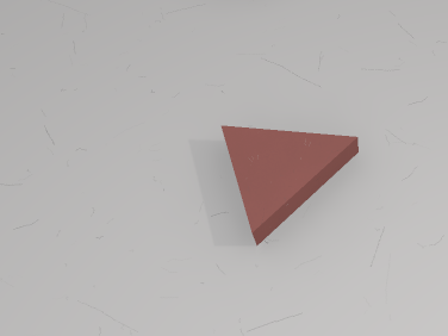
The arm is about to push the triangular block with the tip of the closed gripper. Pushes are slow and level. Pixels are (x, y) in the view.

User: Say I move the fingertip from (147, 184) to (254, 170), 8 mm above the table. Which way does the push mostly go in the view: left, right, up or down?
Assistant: right

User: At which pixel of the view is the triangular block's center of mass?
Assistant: (279, 170)

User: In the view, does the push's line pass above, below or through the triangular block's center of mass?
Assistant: Through it

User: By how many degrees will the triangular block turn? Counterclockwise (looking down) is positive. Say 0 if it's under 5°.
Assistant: 0
